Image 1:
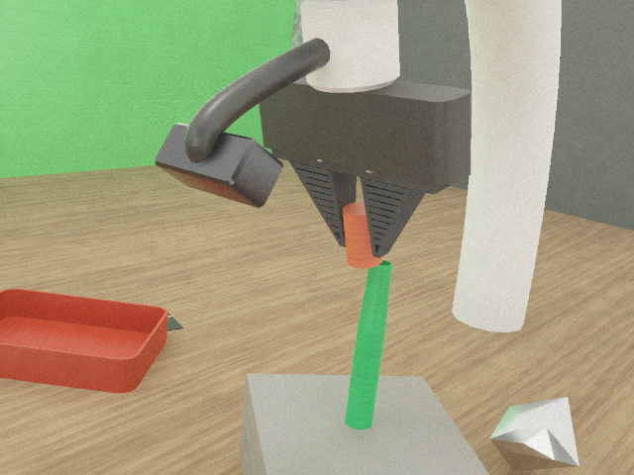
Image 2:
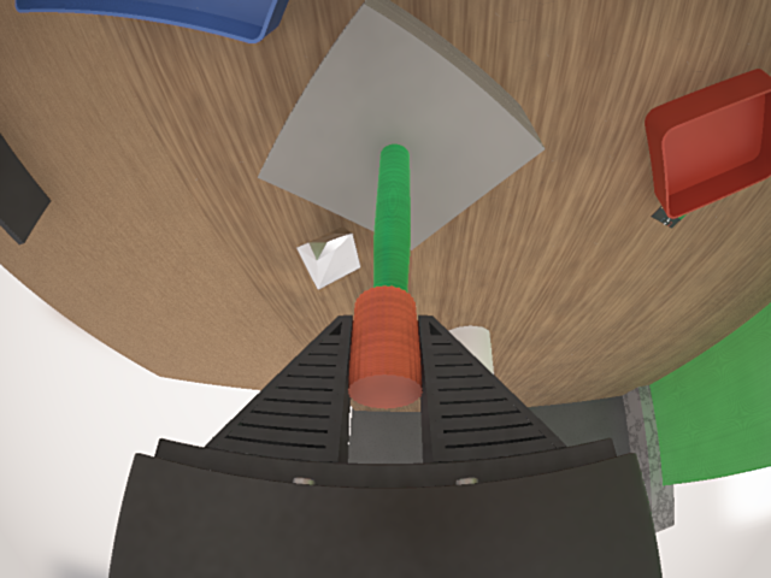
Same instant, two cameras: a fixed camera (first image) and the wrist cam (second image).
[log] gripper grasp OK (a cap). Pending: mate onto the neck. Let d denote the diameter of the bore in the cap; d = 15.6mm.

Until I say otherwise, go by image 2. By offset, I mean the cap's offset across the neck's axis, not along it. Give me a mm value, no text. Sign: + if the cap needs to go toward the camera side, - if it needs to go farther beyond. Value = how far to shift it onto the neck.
-17

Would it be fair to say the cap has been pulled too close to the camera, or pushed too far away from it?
pulled

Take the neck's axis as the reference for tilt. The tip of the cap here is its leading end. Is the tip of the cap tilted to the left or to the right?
The tip is tilted to the left.

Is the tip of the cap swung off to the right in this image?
No.

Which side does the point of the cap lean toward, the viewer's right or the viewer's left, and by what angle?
The viewer's left, 1.9°

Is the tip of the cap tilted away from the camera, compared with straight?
Yes

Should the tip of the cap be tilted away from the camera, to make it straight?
No

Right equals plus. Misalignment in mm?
-2 mm

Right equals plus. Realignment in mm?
2 mm
